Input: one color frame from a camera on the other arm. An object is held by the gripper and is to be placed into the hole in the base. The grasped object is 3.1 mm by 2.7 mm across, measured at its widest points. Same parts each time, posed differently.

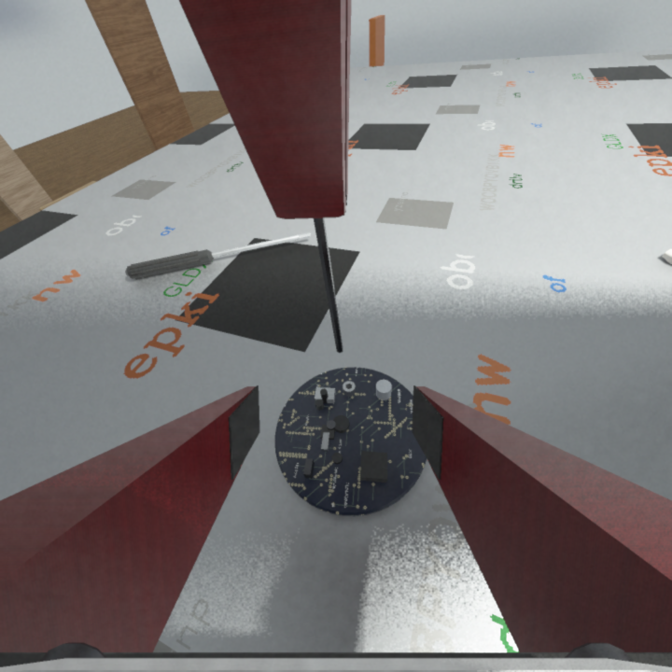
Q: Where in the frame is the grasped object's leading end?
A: [340, 350]
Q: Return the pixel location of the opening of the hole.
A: [348, 386]
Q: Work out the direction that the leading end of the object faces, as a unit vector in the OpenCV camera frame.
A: [0.10, 0.60, 0.79]
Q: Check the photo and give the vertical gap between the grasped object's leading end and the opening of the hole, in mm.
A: 27.6

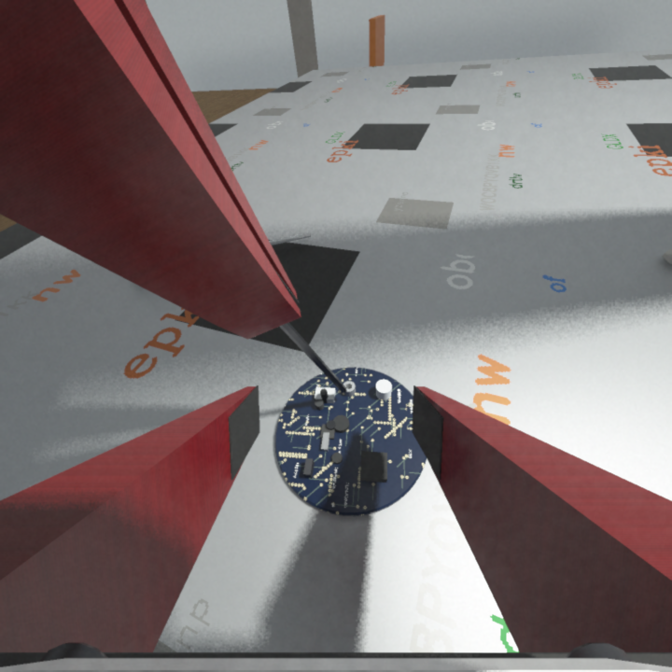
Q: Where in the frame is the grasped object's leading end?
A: [344, 390]
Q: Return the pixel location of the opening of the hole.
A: [348, 386]
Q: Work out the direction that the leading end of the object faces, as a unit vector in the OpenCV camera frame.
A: [0.33, 0.48, 0.81]
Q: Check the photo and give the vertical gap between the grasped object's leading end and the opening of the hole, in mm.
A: 4.6

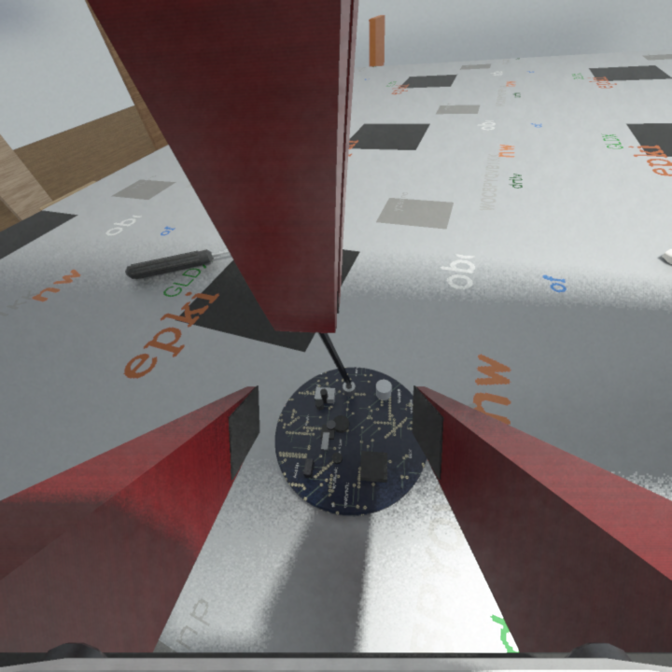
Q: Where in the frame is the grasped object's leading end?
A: [348, 383]
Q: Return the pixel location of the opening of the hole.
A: [348, 386]
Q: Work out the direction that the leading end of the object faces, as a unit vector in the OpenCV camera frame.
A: [0.20, 0.45, 0.87]
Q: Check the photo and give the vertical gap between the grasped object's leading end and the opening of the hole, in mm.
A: 2.9

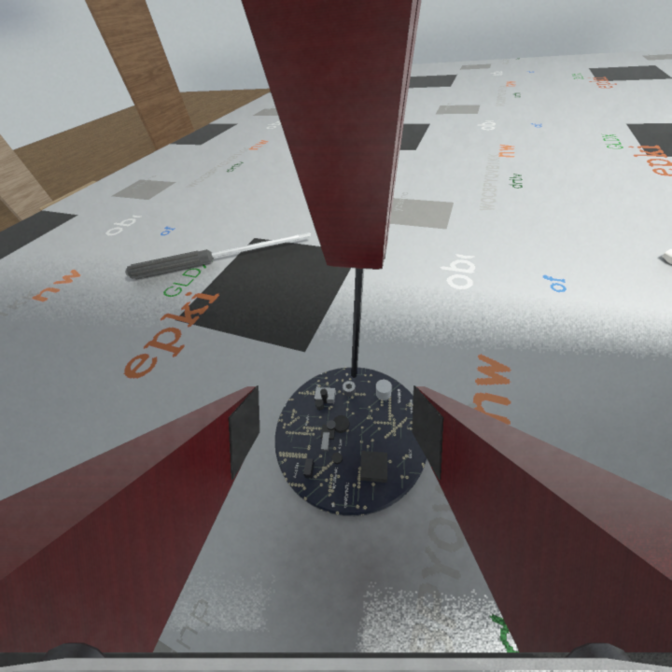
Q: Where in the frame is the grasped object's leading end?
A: [354, 375]
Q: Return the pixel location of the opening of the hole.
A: [348, 386]
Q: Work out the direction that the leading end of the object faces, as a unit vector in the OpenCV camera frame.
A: [0.01, 0.66, 0.75]
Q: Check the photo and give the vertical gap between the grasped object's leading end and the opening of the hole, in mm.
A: 6.9

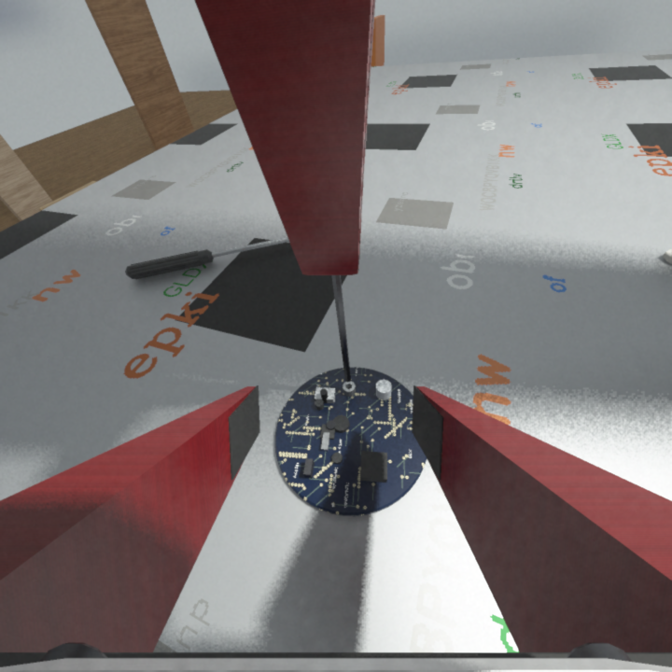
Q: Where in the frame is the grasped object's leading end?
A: [348, 380]
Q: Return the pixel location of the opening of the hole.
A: [348, 386]
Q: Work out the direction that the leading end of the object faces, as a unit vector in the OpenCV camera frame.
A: [0.09, 0.66, 0.74]
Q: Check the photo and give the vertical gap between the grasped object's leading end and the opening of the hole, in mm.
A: 5.5
